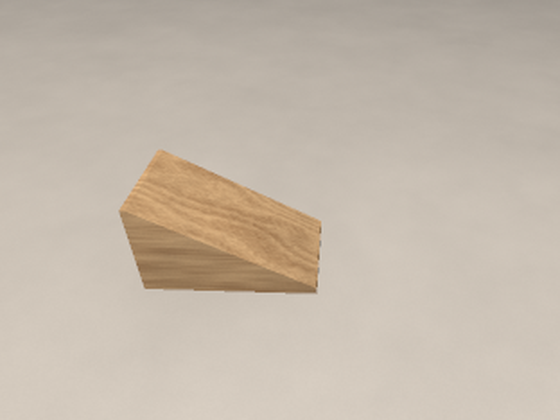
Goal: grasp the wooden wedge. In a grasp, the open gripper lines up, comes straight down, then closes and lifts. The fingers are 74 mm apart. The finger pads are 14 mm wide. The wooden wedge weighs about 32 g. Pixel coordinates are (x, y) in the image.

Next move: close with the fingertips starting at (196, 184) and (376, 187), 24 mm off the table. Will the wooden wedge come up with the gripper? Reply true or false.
false
